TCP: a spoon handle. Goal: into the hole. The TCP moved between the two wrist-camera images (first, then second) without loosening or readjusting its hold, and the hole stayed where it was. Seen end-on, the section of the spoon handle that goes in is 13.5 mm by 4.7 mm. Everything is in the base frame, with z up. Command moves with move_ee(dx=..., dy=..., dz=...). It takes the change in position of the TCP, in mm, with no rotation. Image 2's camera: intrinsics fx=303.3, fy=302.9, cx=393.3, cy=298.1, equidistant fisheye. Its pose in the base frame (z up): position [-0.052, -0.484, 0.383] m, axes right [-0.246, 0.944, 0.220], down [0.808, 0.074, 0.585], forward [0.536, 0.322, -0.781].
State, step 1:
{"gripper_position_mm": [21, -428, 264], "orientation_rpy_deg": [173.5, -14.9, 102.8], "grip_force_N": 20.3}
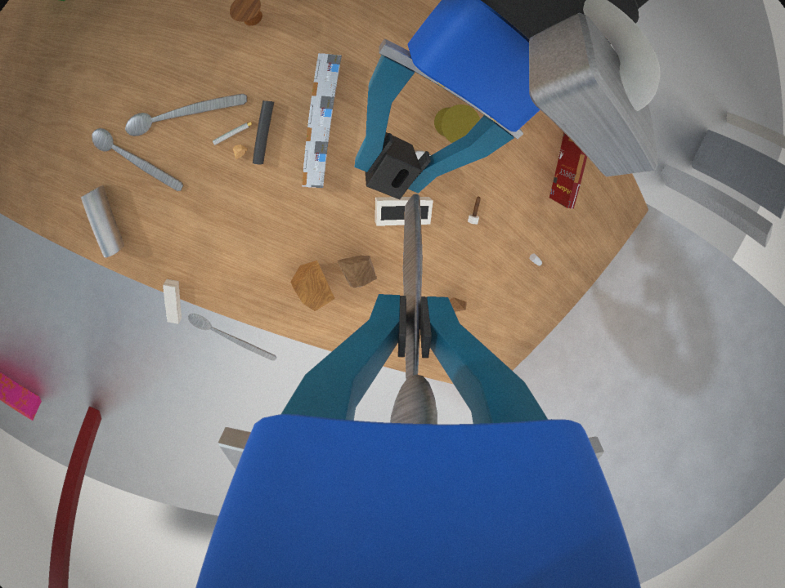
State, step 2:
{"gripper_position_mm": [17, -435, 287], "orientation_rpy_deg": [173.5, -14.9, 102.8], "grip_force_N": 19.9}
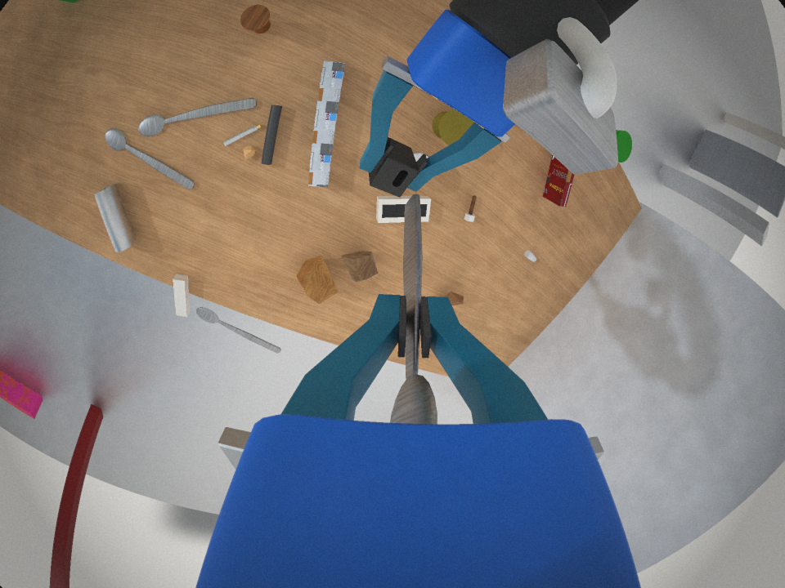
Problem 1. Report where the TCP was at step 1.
[21, -428, 264]
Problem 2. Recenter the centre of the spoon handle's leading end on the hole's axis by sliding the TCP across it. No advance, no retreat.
move_ee(dx=2, dy=-4, dz=-1)
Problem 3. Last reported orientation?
[173.5, -14.9, 102.8]
